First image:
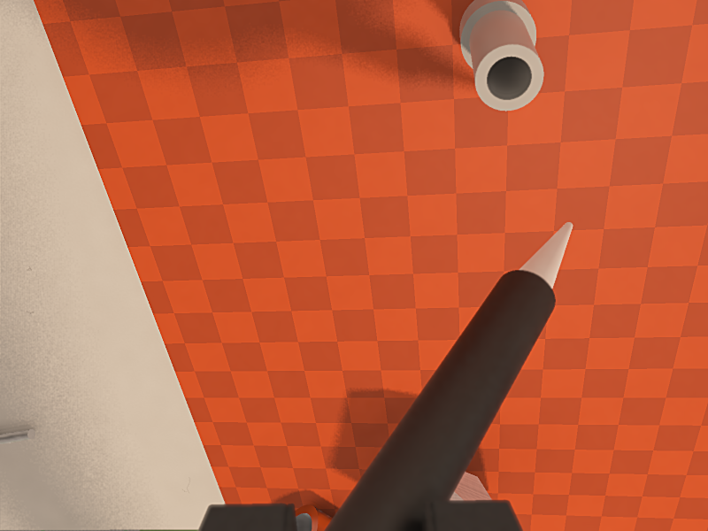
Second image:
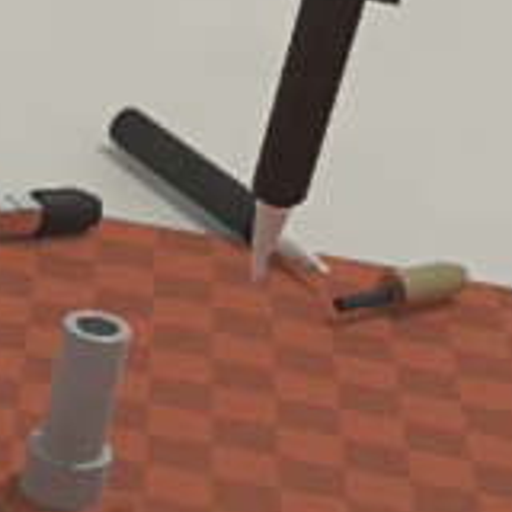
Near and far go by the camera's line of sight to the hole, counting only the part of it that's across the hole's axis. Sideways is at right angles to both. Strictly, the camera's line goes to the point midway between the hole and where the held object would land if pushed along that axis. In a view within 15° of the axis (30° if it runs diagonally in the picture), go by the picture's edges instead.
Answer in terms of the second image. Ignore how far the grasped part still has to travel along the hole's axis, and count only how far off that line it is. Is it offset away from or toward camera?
Away
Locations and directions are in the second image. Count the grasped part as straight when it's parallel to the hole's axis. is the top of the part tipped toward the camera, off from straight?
yes
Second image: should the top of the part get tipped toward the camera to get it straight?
no
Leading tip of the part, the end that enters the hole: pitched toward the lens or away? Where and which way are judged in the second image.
Away
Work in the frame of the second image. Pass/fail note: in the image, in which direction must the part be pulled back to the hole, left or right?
Left
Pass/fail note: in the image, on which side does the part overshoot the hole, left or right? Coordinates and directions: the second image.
Right
